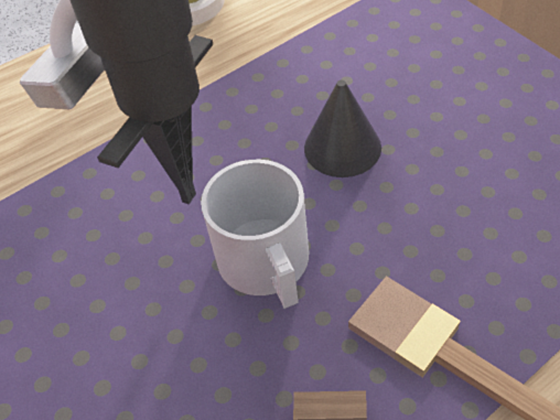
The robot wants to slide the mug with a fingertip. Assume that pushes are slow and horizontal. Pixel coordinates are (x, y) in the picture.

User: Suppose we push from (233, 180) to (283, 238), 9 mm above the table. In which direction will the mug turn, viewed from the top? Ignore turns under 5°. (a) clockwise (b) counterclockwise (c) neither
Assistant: a
